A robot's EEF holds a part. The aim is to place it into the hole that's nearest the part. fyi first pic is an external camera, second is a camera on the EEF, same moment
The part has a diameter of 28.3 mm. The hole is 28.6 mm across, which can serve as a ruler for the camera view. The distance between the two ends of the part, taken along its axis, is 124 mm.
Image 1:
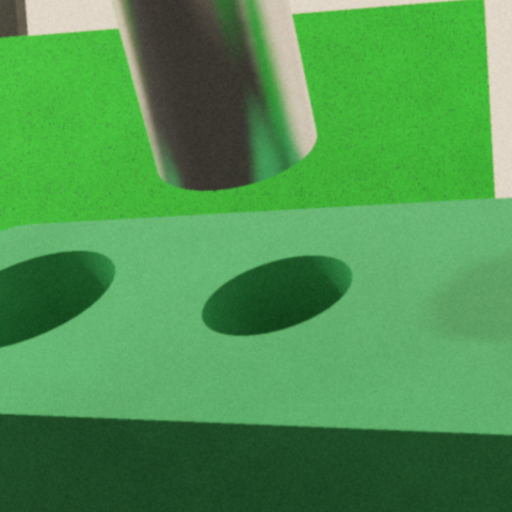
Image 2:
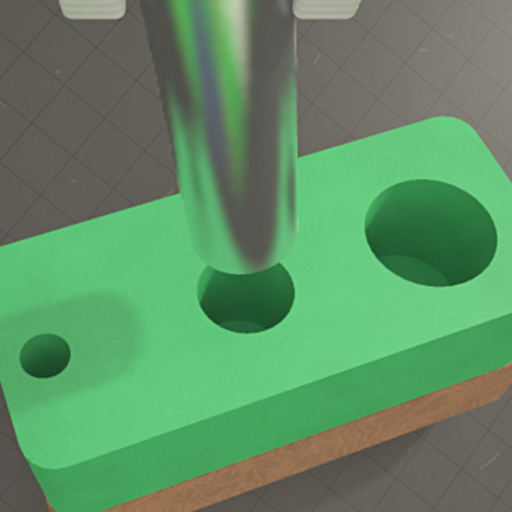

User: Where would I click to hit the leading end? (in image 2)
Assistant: (243, 228)
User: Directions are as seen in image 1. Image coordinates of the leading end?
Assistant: (235, 149)
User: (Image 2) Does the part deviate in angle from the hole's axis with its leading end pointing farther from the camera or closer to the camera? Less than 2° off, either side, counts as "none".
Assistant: none
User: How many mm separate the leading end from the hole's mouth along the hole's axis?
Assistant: 29.9 mm
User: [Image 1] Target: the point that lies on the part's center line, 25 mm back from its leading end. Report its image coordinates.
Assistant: (204, 17)
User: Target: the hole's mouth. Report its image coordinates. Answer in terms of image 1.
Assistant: (276, 294)
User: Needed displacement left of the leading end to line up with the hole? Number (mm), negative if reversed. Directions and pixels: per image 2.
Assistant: -2.2
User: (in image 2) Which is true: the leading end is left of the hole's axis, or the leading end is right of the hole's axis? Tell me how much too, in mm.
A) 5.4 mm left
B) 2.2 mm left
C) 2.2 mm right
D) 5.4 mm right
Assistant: B
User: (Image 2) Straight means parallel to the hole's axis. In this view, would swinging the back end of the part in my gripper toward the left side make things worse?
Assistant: Yes
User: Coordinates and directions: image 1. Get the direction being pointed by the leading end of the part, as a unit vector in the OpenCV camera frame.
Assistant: [0.25, 0.83, 0.50]
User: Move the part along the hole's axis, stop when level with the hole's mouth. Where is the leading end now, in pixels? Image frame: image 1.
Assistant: (283, 296)
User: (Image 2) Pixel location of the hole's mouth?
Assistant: (245, 290)
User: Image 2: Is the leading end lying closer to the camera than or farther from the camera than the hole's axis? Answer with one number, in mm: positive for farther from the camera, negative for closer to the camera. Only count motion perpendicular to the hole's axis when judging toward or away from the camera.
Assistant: 0.0
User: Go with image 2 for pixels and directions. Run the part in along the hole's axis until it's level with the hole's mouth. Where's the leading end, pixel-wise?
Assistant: (238, 290)
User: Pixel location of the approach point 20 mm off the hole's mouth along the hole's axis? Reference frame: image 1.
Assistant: (245, 197)
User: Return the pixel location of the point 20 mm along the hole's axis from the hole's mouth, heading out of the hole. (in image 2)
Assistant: (249, 251)
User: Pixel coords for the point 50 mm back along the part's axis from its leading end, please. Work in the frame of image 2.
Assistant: (226, 81)
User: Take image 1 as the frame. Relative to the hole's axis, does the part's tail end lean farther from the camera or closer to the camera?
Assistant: closer
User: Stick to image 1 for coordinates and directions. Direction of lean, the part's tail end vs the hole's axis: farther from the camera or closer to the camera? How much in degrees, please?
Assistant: closer, 6°
